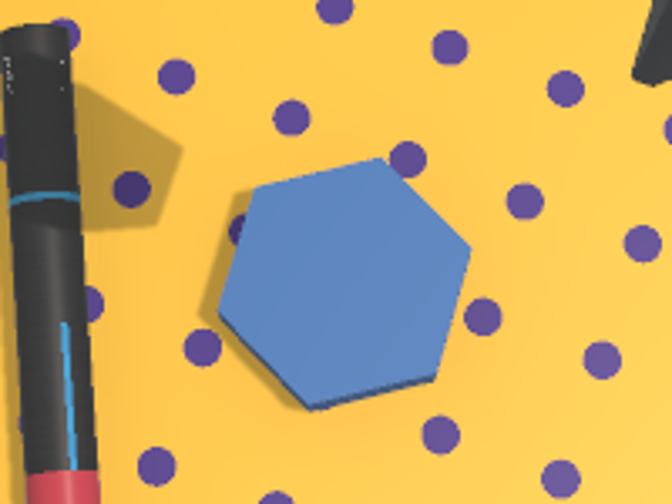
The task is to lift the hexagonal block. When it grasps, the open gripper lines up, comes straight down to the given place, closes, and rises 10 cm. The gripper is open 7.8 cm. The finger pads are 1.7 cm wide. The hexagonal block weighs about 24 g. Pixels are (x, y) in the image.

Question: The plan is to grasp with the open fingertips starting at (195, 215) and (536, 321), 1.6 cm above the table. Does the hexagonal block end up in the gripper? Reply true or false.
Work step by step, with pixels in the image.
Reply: Way in: clear.
Between the pads: nothing. They close 0.4 cm short of it.
Answer: false
